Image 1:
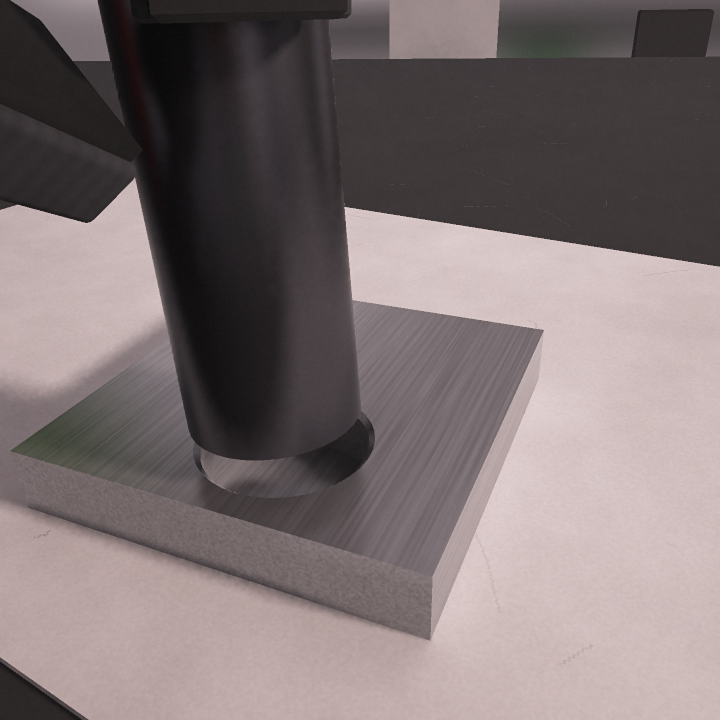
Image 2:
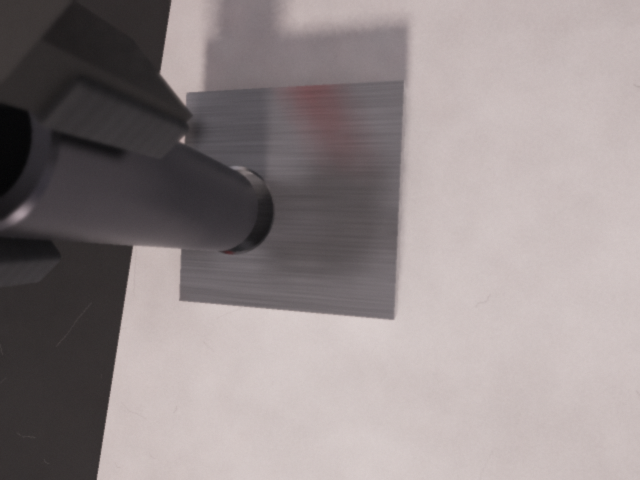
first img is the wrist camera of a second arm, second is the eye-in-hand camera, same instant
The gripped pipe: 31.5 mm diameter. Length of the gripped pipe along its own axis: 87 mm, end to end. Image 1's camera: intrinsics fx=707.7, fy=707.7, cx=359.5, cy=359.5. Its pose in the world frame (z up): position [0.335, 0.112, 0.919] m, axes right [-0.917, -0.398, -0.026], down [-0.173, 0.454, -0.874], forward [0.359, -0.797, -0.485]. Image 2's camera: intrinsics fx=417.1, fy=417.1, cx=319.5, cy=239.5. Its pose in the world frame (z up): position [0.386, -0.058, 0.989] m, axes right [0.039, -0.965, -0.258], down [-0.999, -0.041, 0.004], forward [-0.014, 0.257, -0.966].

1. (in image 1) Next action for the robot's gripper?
Swing the gripped pipe's back end 2° right and 3° to the near side, pivoting on its leading end. Shift the gripped pipe 1.2 mm right and 2.0 mm to the far side. Then slide it straight in.

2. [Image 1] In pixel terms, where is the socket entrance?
[284, 438]

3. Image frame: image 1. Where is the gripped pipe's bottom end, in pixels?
[275, 411]

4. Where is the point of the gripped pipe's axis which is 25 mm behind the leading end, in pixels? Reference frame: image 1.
[256, 282]

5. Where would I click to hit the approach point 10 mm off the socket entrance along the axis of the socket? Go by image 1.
[280, 394]

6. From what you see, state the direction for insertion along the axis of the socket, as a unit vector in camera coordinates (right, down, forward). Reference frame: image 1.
[0.03, 0.87, 0.49]

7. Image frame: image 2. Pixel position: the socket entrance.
[233, 210]

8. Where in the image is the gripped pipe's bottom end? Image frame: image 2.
[218, 209]

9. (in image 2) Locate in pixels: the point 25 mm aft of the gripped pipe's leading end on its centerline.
[181, 198]

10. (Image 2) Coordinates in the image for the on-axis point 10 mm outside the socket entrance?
[221, 208]

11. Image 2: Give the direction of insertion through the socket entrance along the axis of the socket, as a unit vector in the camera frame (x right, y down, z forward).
[0.26, 0.00, 0.97]

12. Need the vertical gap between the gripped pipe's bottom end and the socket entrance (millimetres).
7.7

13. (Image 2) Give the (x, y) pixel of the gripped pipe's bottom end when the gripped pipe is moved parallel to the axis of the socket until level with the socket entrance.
[228, 210]

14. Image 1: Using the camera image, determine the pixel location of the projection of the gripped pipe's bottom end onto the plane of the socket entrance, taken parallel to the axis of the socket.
[278, 445]

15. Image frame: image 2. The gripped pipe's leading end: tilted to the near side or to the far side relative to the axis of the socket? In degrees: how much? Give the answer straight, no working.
1° to the far side
